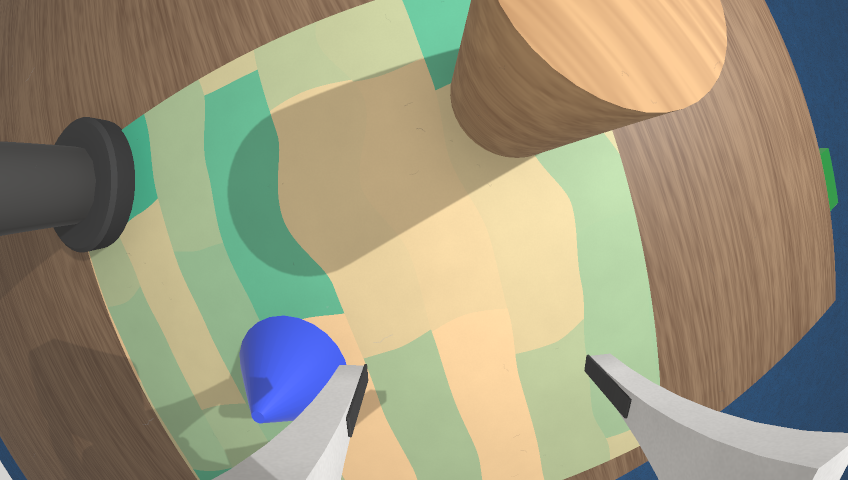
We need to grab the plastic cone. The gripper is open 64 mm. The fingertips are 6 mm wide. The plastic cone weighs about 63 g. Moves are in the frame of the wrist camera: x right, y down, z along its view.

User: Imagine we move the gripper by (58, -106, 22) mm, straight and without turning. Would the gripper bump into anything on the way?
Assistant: Yes.

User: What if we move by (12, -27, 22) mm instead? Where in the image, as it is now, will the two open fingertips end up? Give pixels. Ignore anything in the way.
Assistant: (413, 272) and (595, 268)

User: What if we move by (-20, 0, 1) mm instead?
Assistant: (300, 367) and (519, 366)

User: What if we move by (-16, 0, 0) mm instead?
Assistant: (315, 369) and (536, 367)
